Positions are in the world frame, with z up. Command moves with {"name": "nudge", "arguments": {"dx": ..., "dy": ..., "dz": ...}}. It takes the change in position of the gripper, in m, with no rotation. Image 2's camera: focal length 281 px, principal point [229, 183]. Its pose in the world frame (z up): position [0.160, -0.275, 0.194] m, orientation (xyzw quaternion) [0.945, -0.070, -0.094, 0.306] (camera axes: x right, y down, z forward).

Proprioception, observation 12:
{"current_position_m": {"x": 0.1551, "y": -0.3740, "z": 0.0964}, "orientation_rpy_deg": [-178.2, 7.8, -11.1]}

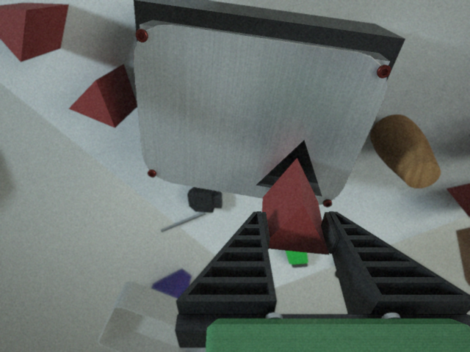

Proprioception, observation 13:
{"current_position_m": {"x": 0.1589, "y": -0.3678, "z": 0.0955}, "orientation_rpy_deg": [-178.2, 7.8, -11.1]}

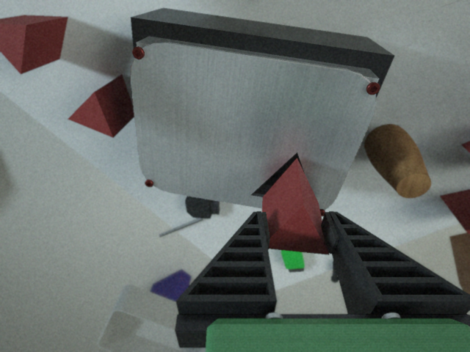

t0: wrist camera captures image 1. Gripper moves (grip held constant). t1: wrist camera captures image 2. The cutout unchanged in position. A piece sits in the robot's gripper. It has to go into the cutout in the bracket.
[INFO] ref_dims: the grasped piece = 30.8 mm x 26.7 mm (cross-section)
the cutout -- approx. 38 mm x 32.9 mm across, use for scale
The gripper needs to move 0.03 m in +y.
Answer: {"name": "nudge", "arguments": {"dx": 0.0000, "dy": 0.0300, "dz": 0.0000}}

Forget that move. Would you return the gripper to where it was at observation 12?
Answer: {"name": "nudge", "arguments": {"dx": -0.0038, "dy": -0.0062, "dz": 0.0009}}

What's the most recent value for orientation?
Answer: [-178.2, 7.8, -11.1]
